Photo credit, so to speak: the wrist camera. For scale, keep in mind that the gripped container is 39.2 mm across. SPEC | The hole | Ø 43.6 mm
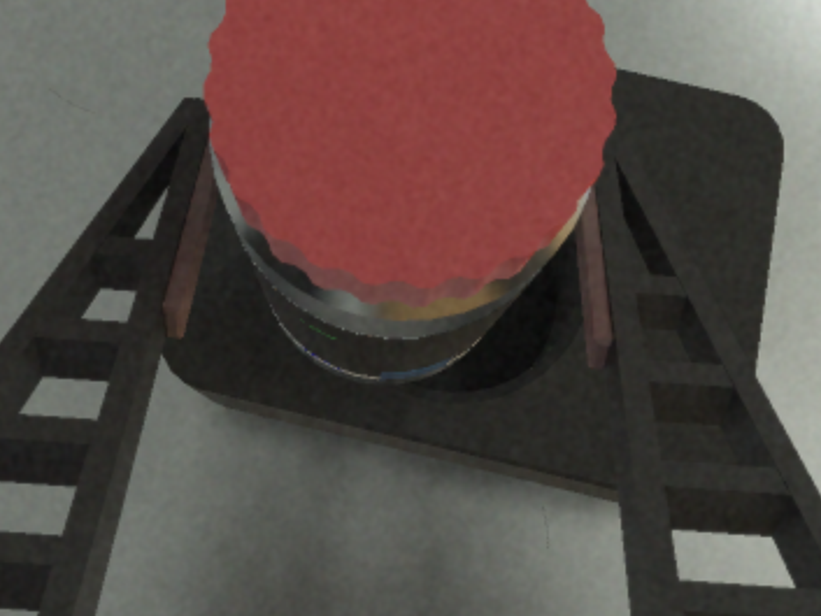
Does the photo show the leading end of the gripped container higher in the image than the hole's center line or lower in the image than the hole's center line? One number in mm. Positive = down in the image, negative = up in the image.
2.2
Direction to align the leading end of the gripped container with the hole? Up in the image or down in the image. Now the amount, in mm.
up, 2.2 mm
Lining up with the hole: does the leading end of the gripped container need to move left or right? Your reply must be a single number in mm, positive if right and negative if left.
12.3
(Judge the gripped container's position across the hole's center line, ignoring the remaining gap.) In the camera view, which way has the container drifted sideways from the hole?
To the left
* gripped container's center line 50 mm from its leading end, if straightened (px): (387, 188)
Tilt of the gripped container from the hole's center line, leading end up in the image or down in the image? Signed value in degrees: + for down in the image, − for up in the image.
-1
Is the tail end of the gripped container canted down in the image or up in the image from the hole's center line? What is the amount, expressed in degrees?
down, 1°
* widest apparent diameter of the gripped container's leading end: 215 px
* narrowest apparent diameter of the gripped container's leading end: 213 px
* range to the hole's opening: 21.6 cm
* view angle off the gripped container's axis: 10°
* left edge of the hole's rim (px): (329, 259)
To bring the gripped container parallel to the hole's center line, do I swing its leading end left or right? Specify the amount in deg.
right, 1°
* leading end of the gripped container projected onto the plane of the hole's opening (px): (384, 272)
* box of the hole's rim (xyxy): [330, 139, 581, 390]
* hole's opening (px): (455, 260)
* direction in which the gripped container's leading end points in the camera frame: [-0.05, 0.33, 0.94]
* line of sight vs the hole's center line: 11°
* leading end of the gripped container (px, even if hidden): (384, 262)
